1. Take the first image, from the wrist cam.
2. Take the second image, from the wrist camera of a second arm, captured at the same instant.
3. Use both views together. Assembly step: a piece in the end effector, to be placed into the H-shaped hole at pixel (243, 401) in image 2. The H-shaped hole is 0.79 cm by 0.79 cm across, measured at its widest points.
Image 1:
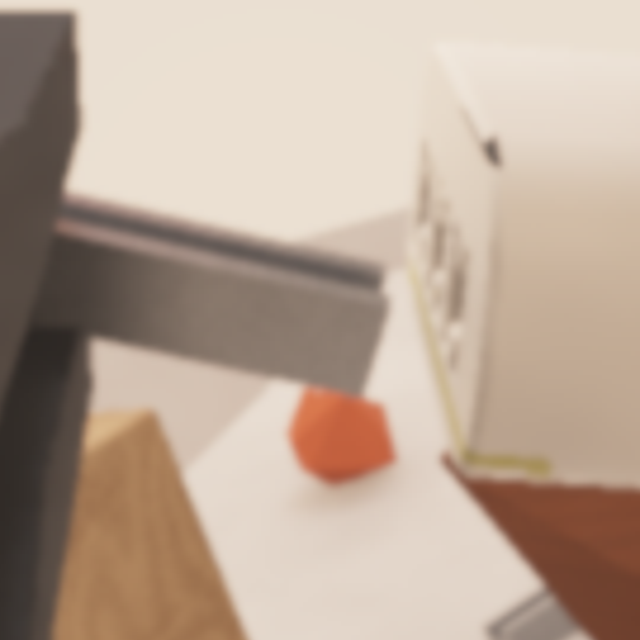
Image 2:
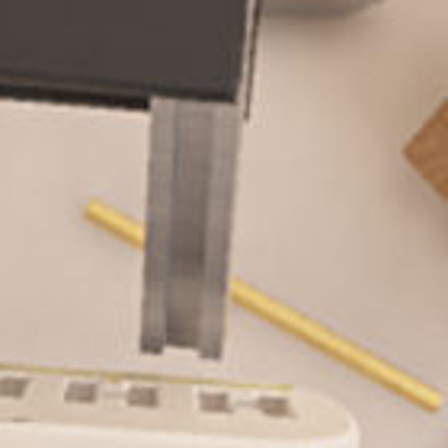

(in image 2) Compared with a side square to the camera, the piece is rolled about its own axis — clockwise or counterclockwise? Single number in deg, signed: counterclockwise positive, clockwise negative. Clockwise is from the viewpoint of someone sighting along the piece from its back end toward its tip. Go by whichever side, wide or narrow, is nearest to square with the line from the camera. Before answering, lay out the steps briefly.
Across its tip, its midline runs from (145,338) to (224,346)
Square to the camera, that would run from (144,339) to (225,344)
So it's rolled about 5° clockwise
Final answer: -5
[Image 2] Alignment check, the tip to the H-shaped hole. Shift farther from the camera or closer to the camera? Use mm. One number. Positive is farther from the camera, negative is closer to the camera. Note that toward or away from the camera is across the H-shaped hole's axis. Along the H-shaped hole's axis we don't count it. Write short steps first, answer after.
Image 2: tip at (184,342), H-shaped hole at (243,401)
Image 1: tip at (374,330), H-shaped hole at (422,205)
Let g be the gap along the axis, d the offset away from image 2's camera, and s the offset to the right in image 2
s ≈ -5.7 mm
In image 2 it looks 4.9 mm out along the axis: 0.97 g + 0.25 d + 0.01 s = 4.9
In image 1 it looks 9.2 mm across the axis (down is positive): 0.95 d - 0.32 s = 9.2
Solving: g = 3.1 mm, d = 7.8 mm
Final answer: -7.8
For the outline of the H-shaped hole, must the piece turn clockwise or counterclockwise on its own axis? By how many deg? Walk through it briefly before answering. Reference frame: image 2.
Across its tip, its midline runs from (145,338) to (224,346)
Matched to the H-shaped hole, that would run from (144,340) to (224,344)
So it's rolled about 7° clockwise
Final answer: Counterclockwise, 7°
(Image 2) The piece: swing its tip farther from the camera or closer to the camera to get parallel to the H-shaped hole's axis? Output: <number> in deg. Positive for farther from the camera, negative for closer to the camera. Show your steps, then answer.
If it were straight, the piece would be seen about 78° from end-on
It's seen about 68° from end-on
Its back end leans 78 - 68 = 10° closer to the camera, so its tip points farther from the camera
Final answer: -10
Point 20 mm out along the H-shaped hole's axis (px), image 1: (149,186)
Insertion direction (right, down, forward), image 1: [1.00, 0.07, 0.03]
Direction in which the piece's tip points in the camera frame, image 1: [0.97, 0.22, 0.11]
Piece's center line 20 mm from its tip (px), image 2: (198,125)
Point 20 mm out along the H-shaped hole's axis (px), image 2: (267,167)
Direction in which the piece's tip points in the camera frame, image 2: [-0.06, 0.91, 0.40]
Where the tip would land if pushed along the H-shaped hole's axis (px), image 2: (182,374)
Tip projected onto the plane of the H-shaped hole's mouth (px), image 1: (418,333)
